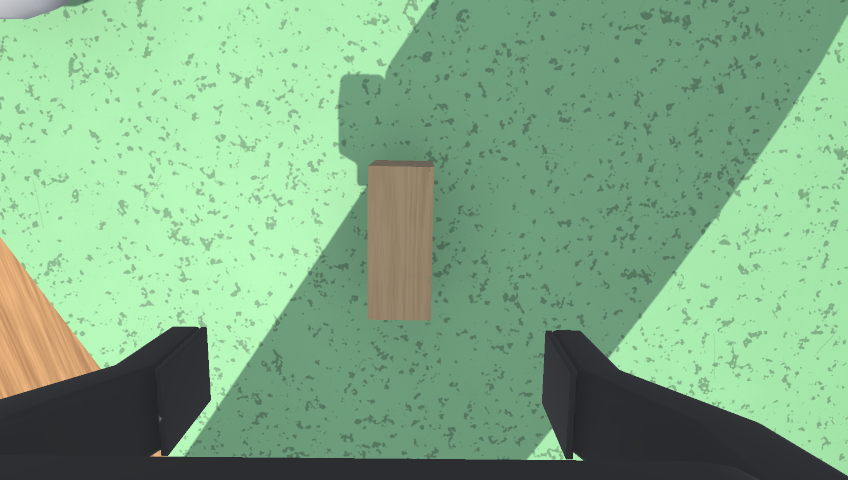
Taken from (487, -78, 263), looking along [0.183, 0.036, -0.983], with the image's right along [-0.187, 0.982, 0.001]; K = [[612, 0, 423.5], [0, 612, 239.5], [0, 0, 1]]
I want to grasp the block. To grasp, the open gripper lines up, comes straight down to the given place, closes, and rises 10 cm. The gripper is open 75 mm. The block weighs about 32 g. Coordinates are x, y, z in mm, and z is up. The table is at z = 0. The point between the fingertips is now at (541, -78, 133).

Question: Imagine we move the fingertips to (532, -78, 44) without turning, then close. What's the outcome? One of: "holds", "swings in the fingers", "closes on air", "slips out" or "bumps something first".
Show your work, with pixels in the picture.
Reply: Open fingertips: (297, 247) and (502, 249)
Their height above the table: 44 mm
Way in: clear.
Between the pads: nothing. They close 6 mm short of it.
Answer: closes on air

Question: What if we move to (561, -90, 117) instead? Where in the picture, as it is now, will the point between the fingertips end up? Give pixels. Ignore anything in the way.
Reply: (321, 403)

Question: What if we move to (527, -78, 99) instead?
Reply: (394, 269)

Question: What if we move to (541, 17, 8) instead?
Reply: (615, 292)
